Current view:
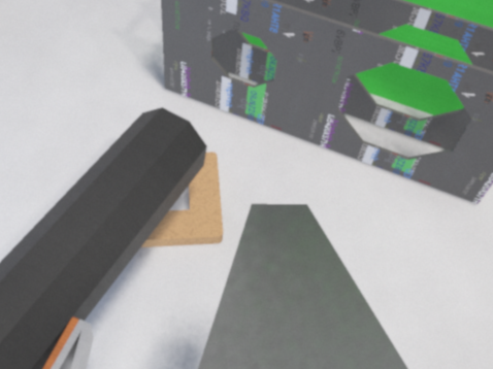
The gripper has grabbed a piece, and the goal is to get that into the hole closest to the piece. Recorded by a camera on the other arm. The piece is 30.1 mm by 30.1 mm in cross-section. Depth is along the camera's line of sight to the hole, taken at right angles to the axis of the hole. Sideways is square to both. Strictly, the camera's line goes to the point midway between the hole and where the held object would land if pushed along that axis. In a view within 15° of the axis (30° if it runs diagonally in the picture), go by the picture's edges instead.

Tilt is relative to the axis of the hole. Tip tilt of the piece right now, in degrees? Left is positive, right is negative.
-6°
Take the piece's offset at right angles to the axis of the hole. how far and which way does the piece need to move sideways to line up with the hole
7 mm right
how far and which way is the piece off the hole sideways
7 mm left
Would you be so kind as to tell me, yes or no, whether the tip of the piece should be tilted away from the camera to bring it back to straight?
No
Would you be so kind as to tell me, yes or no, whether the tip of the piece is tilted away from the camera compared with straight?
Yes
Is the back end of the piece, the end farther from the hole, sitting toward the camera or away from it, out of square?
Toward the camera
